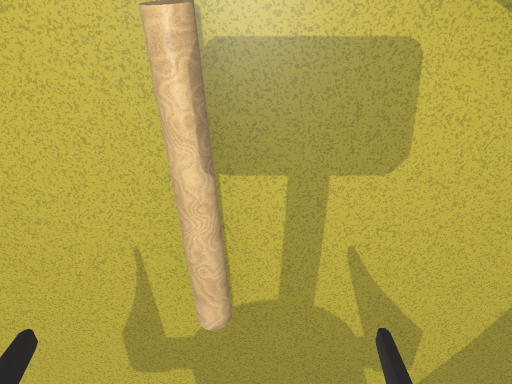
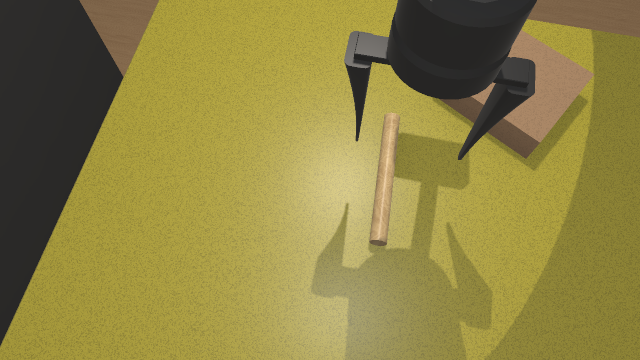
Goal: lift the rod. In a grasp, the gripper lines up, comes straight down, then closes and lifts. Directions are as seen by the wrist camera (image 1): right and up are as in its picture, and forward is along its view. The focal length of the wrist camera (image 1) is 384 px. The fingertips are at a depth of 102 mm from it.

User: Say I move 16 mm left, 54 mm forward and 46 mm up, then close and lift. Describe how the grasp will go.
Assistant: It's held firmly, and lifts cleanly.

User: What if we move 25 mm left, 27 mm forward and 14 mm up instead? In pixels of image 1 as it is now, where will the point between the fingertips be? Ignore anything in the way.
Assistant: [142, 264]
